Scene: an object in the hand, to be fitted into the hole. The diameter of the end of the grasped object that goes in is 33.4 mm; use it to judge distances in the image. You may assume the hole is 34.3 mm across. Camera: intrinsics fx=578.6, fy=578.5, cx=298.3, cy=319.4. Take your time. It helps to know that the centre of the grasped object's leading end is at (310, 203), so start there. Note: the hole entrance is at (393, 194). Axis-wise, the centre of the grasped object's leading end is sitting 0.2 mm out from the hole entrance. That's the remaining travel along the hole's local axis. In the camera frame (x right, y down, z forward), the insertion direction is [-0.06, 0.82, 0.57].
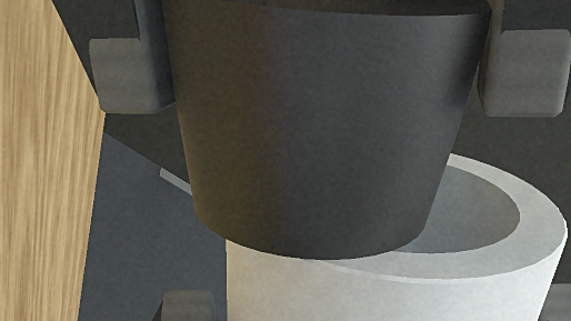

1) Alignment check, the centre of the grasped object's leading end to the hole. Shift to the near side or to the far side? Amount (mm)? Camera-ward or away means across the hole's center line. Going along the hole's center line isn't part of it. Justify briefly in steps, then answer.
Leading end at (310, 203), hole at (393, 194)
Gap along the axis ≈ 0.2 mm
Pushed straight in, it lands at (310, 204)
Its miss has a component of 18.9 px to the near side
Scale that way ≈ 2.9 px/mm
Offset = 18.9 / 2.9 = 6.5 mm
Answer: far side, 6.5 mm
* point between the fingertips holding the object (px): (324, 101)
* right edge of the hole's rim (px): (517, 207)
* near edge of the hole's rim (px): (394, 251)
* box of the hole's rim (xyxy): [272, 152, 519, 253]
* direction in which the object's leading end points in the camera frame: [-0.06, 0.82, 0.57]
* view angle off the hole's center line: 68°
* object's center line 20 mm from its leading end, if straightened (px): (323, 37)
